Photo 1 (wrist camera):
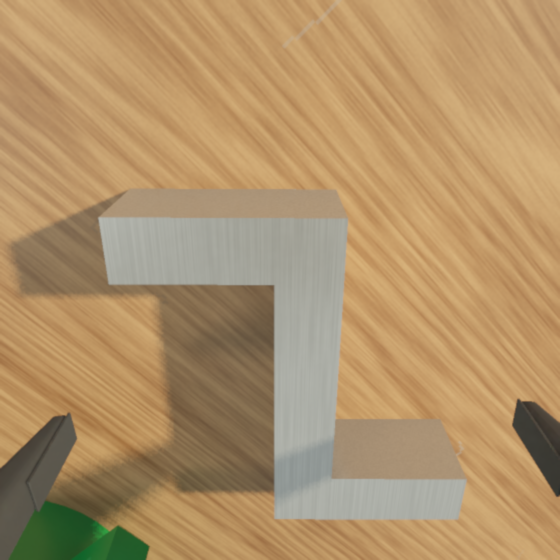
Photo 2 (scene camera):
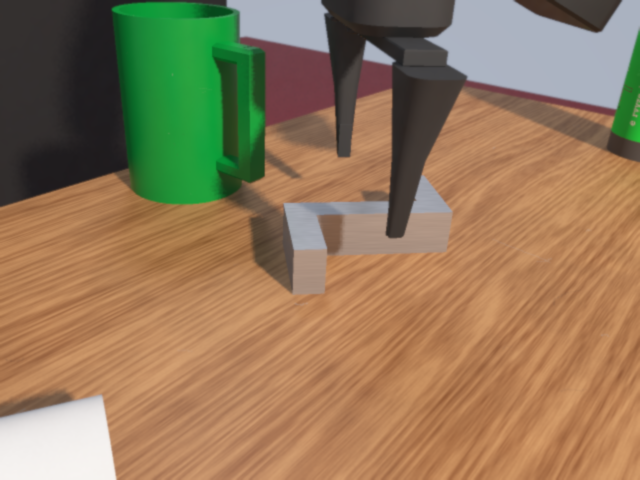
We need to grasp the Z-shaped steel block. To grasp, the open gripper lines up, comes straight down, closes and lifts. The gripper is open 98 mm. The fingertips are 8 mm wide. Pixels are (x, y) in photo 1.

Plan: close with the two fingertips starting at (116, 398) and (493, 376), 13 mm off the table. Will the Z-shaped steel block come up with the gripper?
Yes.
